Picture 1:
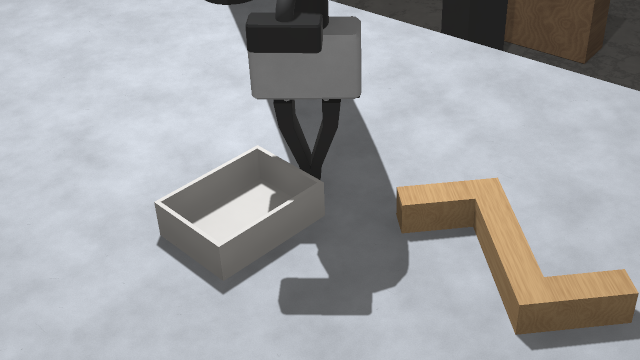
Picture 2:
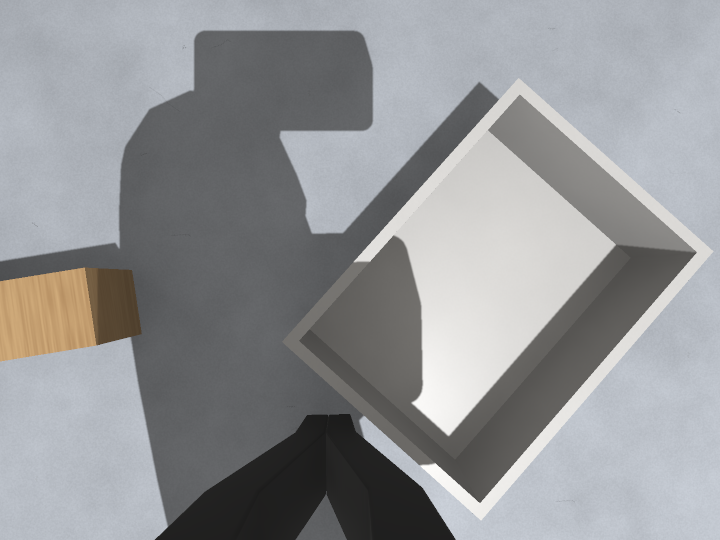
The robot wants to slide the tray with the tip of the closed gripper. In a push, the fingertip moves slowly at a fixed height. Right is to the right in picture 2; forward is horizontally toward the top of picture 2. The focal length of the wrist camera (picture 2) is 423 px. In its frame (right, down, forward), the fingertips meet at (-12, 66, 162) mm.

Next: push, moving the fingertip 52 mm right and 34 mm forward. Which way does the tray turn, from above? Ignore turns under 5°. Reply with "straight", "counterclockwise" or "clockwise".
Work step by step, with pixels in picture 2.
The push goes from (328, 443) to (464, 353).
In picture 2, it goes mostly right.
The center of mass is at (478, 293).
The push's line passes below the center of mass.
Pushing right, below the center of mass, turns it counterclockwise.
Answer: counterclockwise
